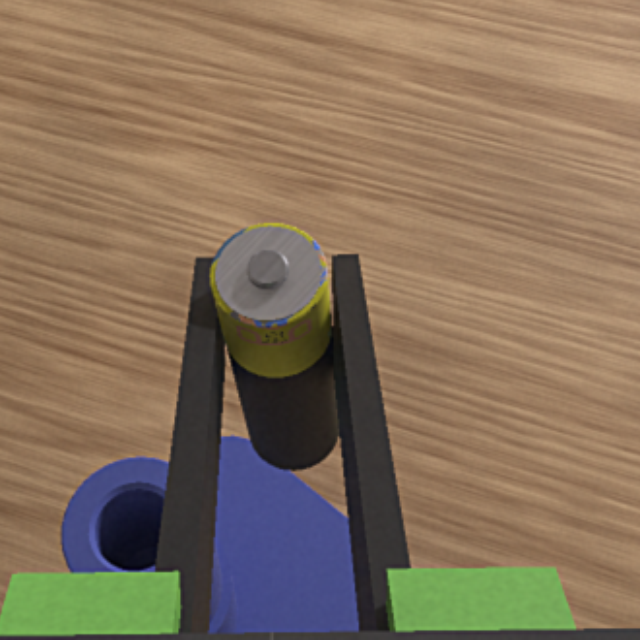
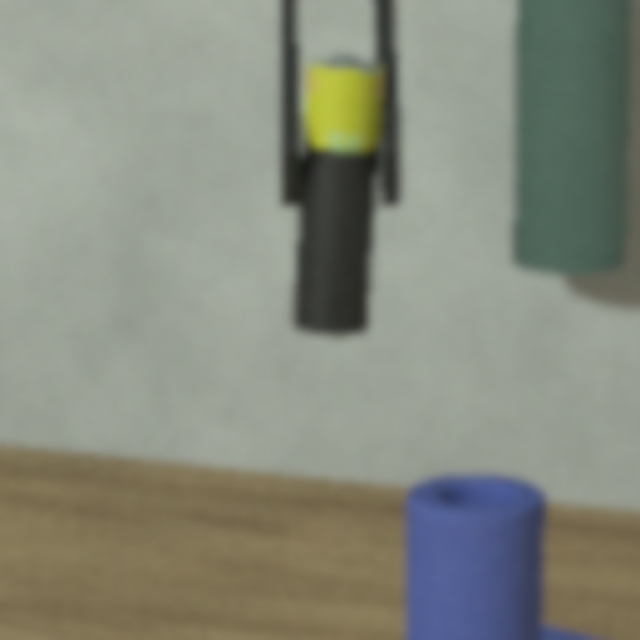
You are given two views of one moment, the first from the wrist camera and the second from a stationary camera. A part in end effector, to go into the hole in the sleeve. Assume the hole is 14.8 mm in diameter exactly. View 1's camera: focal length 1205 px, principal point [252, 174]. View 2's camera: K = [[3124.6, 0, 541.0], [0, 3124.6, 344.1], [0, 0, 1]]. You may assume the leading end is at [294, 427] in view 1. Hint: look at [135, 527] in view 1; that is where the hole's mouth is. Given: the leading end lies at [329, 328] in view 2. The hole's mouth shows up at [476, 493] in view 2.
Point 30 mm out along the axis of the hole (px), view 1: [112, 461]
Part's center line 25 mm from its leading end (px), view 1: [282, 359]
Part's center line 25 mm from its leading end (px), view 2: [337, 197]
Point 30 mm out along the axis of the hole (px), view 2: [480, 342]
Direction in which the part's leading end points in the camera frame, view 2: [-0.07, 0.97, 0.21]
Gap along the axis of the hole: 33.4 mm
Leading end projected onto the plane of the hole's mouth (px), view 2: [328, 499]
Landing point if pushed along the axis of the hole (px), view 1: [296, 504]

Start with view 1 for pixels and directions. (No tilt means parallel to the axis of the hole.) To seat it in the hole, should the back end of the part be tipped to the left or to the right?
right

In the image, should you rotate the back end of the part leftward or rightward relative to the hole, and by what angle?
Rightward, 3°

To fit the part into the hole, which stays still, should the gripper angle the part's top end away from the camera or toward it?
Angle the top end 2 degrees away from the camera.

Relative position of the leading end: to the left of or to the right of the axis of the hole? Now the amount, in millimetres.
28.7 mm right

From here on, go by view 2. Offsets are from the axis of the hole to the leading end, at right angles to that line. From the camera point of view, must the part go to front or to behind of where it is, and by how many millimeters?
To behind, 4.9 mm

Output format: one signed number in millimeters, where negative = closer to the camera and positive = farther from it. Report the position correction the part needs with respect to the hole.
4.9
